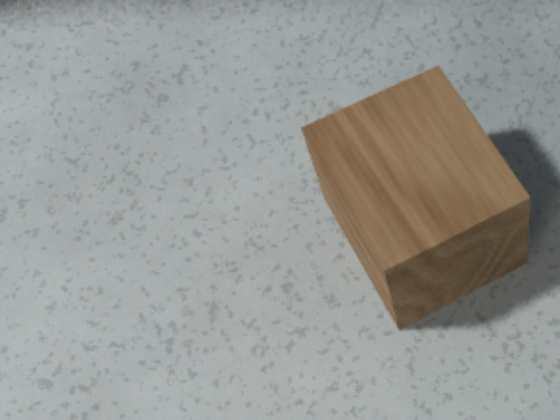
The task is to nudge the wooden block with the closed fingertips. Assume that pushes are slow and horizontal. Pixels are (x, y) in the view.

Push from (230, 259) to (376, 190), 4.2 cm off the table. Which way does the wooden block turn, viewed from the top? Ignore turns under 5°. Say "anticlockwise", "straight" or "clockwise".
straight
